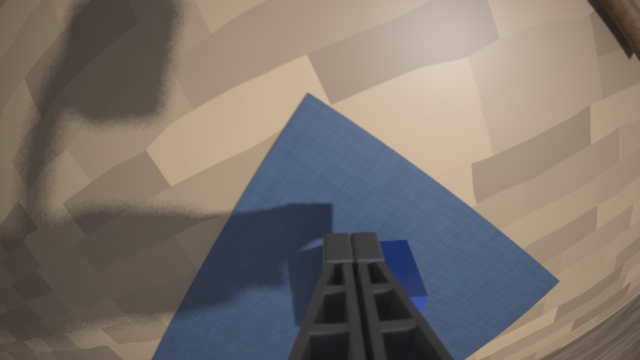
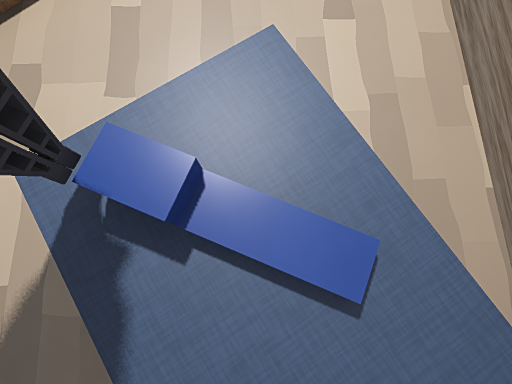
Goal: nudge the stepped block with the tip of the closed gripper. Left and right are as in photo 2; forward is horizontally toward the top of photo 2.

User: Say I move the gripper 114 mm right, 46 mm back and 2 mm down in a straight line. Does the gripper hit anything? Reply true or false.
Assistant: true
